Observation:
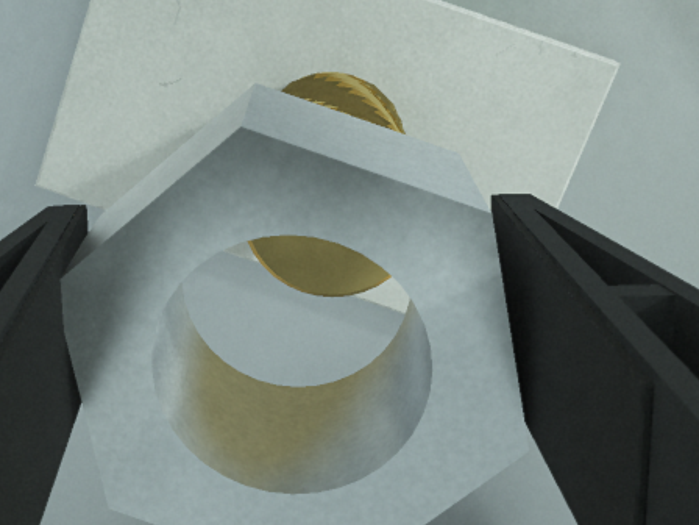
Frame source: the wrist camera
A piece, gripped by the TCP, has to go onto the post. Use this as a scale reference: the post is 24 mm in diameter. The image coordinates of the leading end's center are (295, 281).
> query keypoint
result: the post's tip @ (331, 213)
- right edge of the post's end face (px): (419, 215)
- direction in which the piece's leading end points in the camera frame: [0.08, -0.22, 0.97]
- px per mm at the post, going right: 8.0
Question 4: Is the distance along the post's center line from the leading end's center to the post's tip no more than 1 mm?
no
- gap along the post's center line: 19.0 mm
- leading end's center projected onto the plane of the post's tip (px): (299, 225)
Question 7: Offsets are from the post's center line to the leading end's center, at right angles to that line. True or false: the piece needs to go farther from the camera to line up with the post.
False
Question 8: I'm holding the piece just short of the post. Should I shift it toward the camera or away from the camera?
I should shift it toward the camera.
